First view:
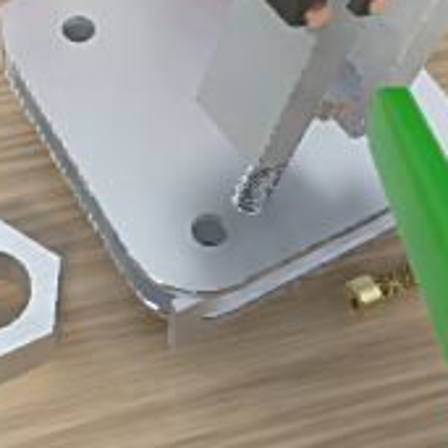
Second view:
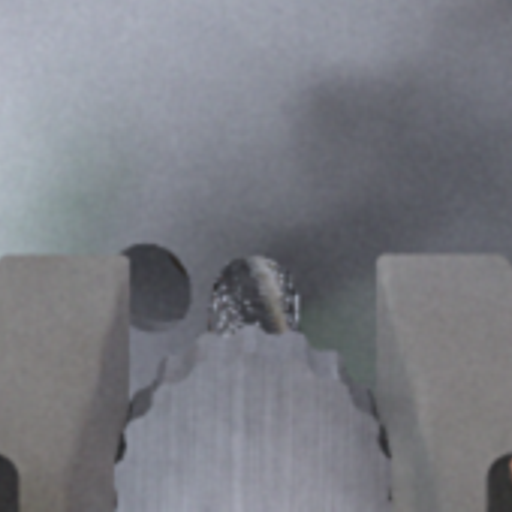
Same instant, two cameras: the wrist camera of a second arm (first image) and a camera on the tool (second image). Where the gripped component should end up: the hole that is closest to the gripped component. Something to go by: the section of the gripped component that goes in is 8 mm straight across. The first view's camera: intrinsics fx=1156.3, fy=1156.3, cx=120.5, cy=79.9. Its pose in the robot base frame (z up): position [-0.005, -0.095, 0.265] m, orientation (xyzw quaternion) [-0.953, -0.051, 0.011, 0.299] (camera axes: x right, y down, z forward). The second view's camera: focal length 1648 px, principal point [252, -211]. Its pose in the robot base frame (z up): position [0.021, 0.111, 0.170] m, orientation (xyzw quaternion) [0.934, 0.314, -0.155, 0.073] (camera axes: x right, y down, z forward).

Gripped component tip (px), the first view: [247, 202]
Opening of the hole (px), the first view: [209, 229]
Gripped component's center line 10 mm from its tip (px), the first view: [262, 174]
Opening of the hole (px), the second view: [149, 288]
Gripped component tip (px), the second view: [253, 296]
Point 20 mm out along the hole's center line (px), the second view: [56, 365]
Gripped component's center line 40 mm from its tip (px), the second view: [253, 475]
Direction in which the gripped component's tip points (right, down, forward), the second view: [0.00, 0.00, 1.00]
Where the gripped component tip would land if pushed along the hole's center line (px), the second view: [258, 291]
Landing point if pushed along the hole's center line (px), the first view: [246, 205]
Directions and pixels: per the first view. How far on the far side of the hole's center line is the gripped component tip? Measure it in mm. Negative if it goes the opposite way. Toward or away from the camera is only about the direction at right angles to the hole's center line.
8.2
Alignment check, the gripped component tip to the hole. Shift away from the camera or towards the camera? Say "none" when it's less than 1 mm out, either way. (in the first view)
Towards
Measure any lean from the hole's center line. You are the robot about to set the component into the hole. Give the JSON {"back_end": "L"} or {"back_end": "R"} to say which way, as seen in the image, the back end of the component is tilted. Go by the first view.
{"back_end": "R"}
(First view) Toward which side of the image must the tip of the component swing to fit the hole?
Right
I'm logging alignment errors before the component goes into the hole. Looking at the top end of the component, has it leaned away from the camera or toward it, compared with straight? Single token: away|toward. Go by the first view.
away
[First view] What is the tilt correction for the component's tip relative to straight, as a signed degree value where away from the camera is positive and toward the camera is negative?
+15°
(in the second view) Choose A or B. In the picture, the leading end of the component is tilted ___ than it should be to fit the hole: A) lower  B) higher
A
